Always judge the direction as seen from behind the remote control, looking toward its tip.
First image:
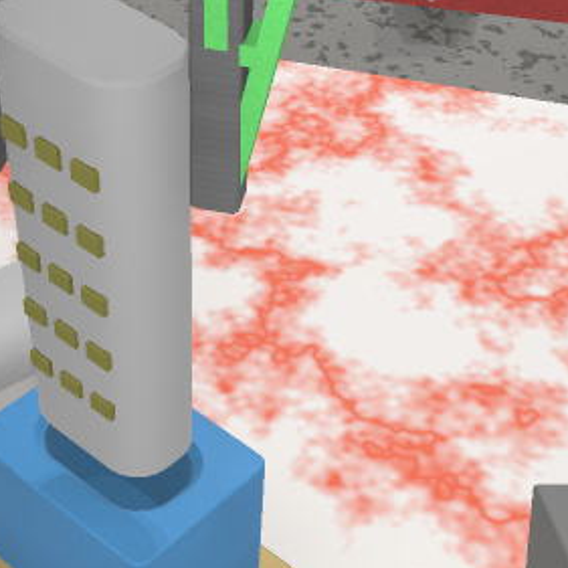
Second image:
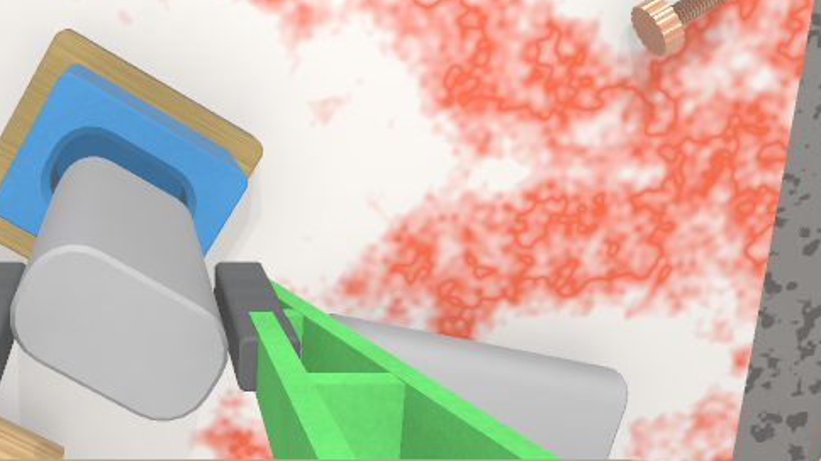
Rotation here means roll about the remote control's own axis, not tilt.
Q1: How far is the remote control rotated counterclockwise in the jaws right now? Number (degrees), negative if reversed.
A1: -30
